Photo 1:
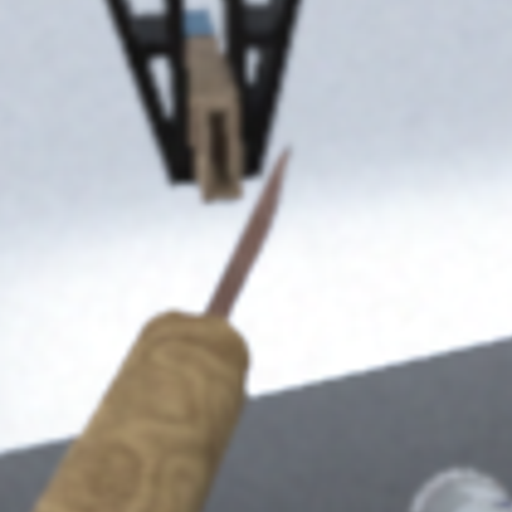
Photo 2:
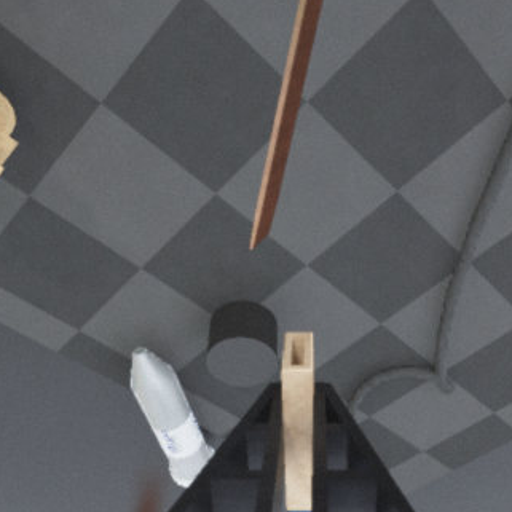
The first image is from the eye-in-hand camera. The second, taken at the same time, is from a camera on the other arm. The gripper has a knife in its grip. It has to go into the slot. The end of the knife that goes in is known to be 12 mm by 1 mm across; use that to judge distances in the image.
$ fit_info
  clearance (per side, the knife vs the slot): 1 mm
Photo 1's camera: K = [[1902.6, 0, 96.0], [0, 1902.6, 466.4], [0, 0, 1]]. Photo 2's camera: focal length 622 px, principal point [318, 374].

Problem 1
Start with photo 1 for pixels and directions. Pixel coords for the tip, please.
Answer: [282, 179]

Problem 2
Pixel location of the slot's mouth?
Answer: [219, 151]

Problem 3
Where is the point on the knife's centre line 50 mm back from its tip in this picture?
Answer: [225, 298]

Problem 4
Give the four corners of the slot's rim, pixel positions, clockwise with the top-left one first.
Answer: [207, 110], [226, 108], [231, 191], [212, 192]

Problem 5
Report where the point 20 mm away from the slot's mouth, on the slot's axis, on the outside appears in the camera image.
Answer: [229, 186]

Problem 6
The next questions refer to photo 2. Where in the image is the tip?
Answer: [259, 241]

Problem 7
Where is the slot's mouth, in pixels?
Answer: [298, 349]

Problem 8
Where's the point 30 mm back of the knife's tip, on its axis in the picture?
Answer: [292, 92]

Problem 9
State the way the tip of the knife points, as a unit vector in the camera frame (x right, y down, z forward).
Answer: [-0.25, 0.82, 0.52]

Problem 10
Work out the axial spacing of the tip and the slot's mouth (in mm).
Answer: 28.2 mm

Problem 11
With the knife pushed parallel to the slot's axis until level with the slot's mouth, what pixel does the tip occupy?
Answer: [265, 356]

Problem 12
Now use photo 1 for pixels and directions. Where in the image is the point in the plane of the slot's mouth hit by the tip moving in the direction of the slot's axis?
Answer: [264, 129]

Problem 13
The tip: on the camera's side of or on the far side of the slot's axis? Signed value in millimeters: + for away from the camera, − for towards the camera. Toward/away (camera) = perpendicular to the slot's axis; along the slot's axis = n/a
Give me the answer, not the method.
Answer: -1.0

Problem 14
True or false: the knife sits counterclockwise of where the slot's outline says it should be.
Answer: False.
